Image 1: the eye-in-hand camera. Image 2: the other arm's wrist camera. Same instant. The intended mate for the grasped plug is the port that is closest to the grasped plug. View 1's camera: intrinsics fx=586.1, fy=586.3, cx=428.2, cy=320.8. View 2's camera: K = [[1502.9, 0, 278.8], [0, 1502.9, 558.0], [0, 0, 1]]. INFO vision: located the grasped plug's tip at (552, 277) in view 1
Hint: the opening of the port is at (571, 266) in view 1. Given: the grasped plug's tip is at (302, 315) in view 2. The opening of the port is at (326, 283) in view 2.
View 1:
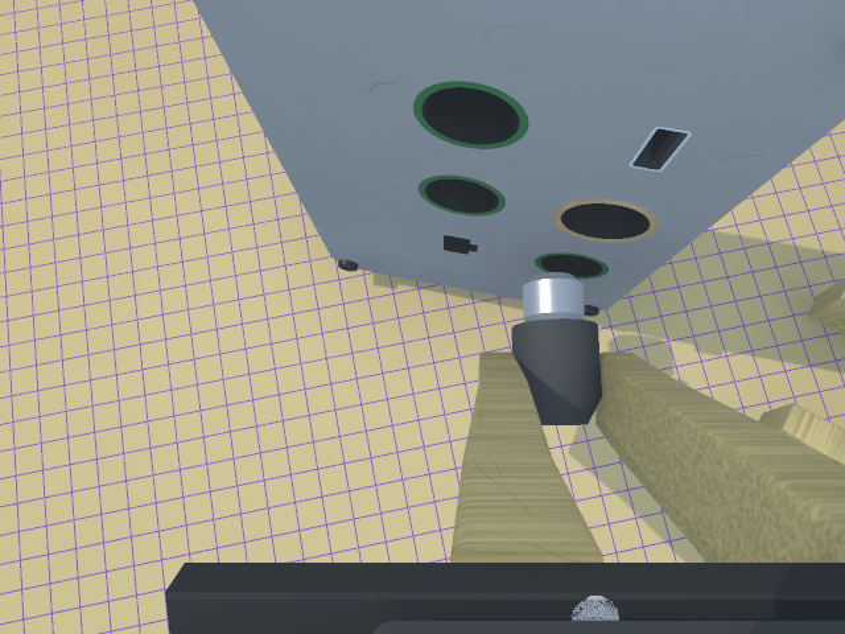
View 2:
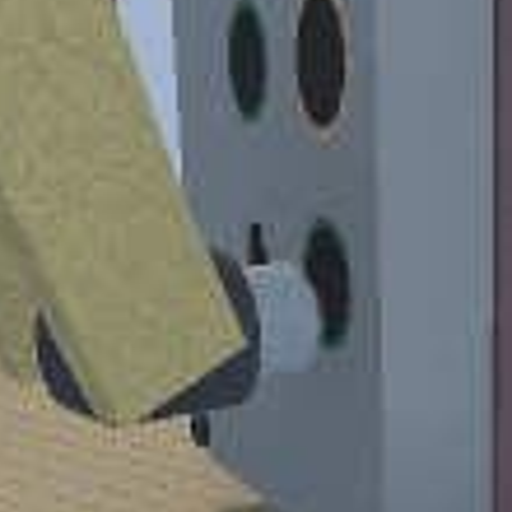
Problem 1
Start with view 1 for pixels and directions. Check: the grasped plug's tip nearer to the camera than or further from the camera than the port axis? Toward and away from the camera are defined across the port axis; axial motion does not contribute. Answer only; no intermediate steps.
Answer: further

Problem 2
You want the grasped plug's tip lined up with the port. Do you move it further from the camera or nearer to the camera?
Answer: nearer

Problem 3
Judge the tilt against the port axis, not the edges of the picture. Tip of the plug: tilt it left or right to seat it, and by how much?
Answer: Right by 10.9°
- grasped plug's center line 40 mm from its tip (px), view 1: (558, 424)
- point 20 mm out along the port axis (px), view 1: (560, 337)
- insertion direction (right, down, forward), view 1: [0.19, -0.96, 0.21]
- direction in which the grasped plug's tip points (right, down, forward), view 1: [0.00, -0.98, 0.20]
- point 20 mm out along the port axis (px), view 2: (197, 296)
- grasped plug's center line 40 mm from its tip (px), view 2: (57, 353)
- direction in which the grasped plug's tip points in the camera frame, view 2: [0.85, -0.21, 0.48]
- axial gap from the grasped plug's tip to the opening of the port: 3 mm
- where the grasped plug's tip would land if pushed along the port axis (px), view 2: (318, 313)
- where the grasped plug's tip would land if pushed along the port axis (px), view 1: (553, 269)

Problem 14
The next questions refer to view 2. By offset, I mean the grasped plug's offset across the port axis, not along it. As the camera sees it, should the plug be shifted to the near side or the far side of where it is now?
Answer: the near side

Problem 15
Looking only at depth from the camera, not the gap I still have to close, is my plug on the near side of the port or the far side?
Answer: It's on the far side.

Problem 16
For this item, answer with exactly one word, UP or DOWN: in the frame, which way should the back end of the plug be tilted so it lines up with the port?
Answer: UP

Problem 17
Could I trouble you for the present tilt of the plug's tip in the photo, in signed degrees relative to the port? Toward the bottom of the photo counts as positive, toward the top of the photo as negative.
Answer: -2.2°
